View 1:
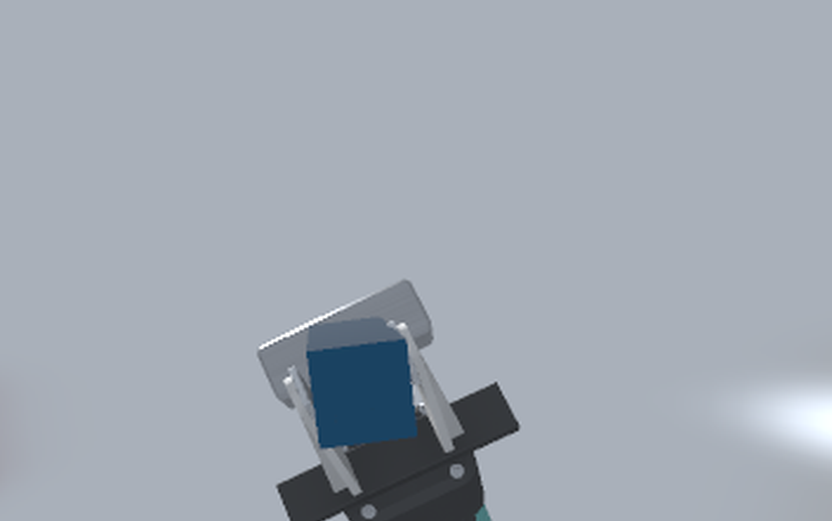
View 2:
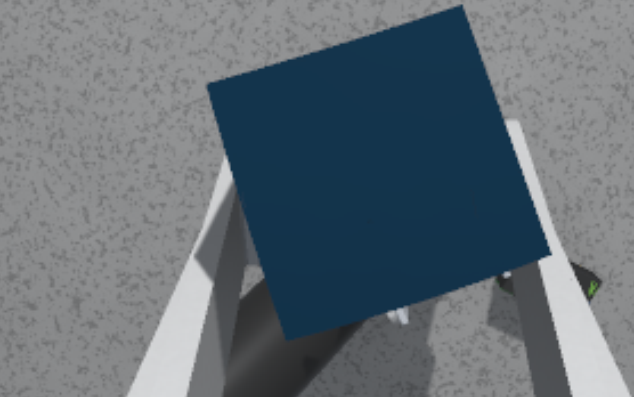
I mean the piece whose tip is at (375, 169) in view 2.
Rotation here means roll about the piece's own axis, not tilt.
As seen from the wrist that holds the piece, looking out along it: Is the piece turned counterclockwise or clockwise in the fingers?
Counterclockwise

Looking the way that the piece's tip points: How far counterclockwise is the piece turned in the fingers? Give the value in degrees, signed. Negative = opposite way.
18.1

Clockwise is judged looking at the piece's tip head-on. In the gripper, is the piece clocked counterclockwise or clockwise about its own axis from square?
Clockwise

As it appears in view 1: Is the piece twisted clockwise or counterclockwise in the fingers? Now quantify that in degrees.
18.1 degrees clockwise
